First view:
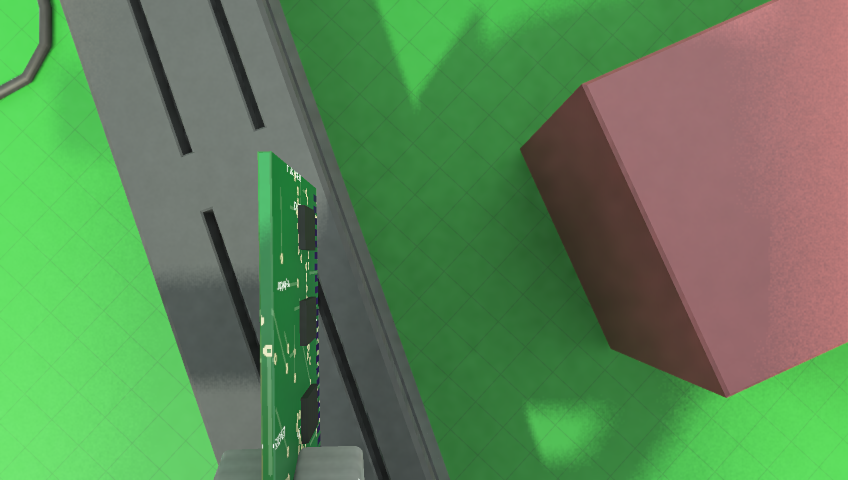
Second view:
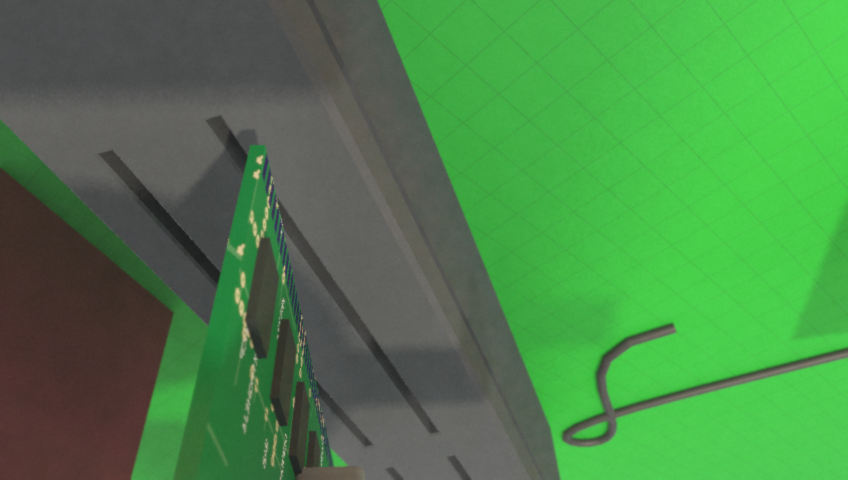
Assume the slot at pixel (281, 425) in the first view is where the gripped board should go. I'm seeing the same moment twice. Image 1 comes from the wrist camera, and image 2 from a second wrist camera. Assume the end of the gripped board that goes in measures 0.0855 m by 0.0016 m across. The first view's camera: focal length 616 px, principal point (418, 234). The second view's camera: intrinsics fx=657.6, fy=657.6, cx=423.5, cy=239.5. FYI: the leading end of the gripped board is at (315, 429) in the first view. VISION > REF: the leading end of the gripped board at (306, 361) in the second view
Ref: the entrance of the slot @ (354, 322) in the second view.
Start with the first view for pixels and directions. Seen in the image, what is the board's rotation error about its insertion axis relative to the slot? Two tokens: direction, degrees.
clockwise 19
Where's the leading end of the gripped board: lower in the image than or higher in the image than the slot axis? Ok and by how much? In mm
1 mm higher
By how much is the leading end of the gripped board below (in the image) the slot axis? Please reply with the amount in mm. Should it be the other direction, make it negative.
-1
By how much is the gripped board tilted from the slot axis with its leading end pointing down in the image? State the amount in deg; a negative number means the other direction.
0
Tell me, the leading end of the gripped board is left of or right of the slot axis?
Right
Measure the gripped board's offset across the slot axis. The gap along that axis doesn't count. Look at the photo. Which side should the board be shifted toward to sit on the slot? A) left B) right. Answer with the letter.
A
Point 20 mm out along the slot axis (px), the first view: (254, 459)
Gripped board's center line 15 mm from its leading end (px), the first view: (302, 456)
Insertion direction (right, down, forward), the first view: [-0.01, 0.05, 1.00]
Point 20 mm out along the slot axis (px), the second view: (351, 437)
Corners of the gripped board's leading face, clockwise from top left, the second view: (254, 158), (268, 158), (335, 472), (327, 472)
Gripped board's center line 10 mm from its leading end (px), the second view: (300, 419)
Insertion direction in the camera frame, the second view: [-0.05, -0.73, 0.68]
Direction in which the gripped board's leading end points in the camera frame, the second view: [-0.04, -0.73, 0.68]
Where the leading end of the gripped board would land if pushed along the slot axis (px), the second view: (309, 326)
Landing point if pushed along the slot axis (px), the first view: (321, 420)
